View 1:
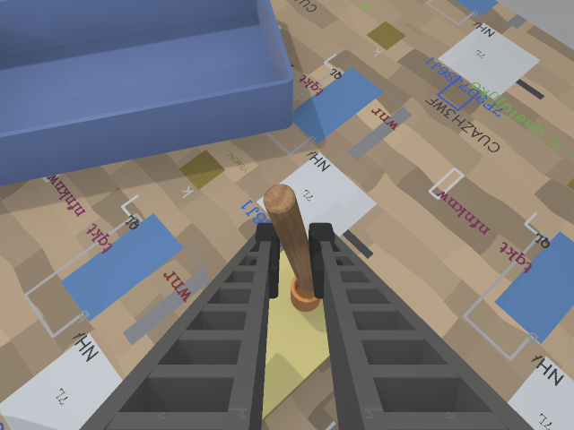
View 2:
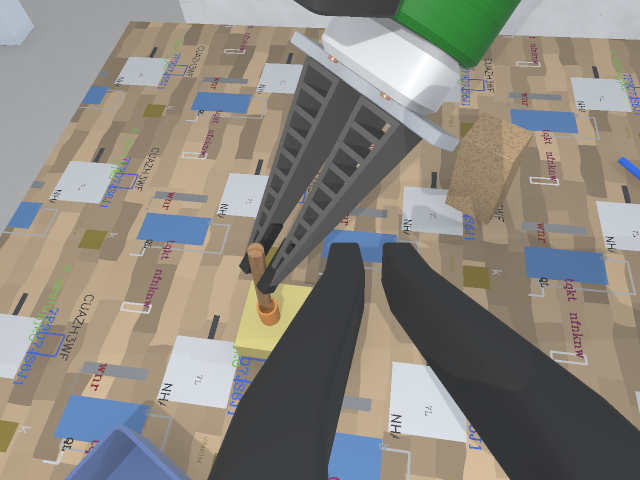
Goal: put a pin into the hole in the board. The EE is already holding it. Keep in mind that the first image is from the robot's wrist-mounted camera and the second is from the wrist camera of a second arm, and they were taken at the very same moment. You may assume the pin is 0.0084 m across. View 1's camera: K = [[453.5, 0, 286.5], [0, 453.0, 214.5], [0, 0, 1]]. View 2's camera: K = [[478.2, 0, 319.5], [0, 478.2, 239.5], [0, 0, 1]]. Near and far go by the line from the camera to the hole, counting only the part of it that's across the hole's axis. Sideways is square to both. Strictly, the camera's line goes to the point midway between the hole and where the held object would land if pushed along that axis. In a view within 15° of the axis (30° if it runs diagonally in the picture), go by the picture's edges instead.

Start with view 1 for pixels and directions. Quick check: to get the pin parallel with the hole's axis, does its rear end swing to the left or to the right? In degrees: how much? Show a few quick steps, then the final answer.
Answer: Tip at [309, 281]
50 mm back along its center line: [292, 235]
If it were straight, that would be at [316, 233]
The difference has a component of 23.7 px to the left
At about 3.29 px/mm, that's 23.7 / 3.29 = 7.2 mm
Its rear end leans asin(7.2 / 50) = 8° that way, so its tip points to the right
Final answer: Right, 8 degrees
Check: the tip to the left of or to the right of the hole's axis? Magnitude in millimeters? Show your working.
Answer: Tip at [309, 281], hole at [307, 286]
Gap along the axis ≈ 6.3 mm
Pushed straight in, it lands at [308, 286]
Its miss has a component of 1.6 px to the right
Scale that way ≈ 2.41 px/mm
Offset = 1.6 / 2.41 = 0.7 mm
Final answer: Right, 0.7 mm
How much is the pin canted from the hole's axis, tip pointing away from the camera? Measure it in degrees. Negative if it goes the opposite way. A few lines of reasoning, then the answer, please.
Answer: Tip at [309, 281]
50 mm back along its center line: [292, 235]
If it were straight, that would be at [316, 233]
The difference has a component of 4.2 px nearer to the camera
At about 3.03 px/mm, that's 4.2 / 3.03 = 1.4 mm
Its rear end leans asin(1.4 / 50) = 2° that way, so its tip points further from the camera
Final answer: 2
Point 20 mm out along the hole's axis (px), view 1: [309, 271]
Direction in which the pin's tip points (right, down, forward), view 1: [0.15, 0.42, 0.90]
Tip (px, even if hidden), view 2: [264, 300]
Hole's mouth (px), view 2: [266, 305]
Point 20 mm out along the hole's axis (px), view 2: [261, 291]
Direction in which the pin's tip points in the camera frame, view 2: [-0.04, 0.45, 0.89]
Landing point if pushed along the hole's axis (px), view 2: [266, 305]
